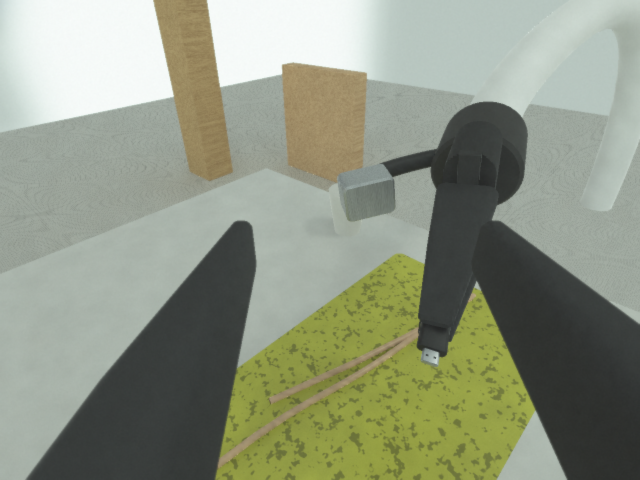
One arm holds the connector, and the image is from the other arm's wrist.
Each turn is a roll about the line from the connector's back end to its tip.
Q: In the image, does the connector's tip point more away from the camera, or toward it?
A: toward
